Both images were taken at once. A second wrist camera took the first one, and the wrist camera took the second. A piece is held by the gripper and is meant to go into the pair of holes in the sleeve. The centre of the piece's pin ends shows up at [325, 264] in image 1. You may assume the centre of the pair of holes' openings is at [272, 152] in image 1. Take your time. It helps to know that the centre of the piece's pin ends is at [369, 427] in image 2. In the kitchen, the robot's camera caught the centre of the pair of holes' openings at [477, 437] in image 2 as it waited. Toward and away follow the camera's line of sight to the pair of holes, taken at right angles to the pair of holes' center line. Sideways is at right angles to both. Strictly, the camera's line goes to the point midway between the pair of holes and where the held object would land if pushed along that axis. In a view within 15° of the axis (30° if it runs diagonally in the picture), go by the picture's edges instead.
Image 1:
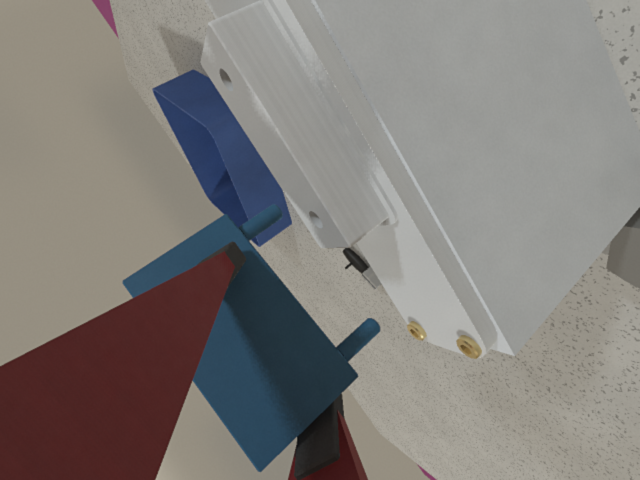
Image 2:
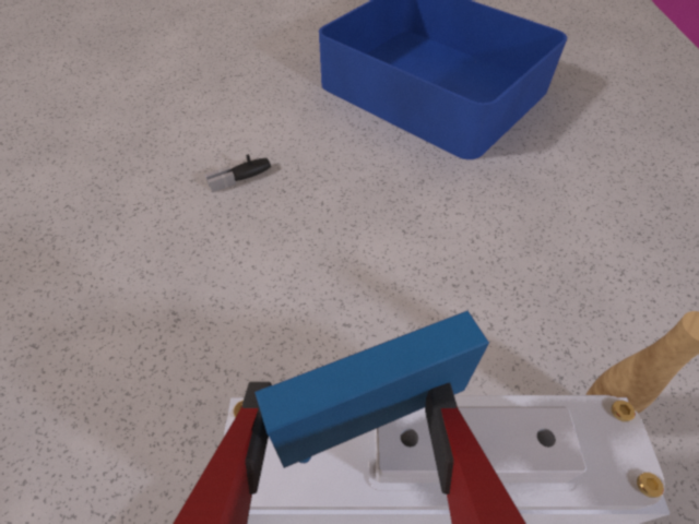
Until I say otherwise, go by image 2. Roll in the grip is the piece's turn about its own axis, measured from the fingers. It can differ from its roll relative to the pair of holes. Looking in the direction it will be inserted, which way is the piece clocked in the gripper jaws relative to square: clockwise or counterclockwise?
Counterclockwise
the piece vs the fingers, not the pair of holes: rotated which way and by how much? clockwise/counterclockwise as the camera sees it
counterclockwise, 23°
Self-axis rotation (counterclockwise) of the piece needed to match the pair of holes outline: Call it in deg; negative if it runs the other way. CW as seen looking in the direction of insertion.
-23
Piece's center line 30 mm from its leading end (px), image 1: [228, 341]
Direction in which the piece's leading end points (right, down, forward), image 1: [0.75, -0.57, 0.34]
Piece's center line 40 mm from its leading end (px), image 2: [376, 366]
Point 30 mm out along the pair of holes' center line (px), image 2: [506, 398]
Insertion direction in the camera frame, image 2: [0.00, 0.61, 0.80]
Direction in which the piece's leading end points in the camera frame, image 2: [0.00, 0.61, 0.80]
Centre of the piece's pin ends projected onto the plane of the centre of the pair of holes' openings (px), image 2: [369, 431]
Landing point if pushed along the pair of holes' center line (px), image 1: [336, 256]
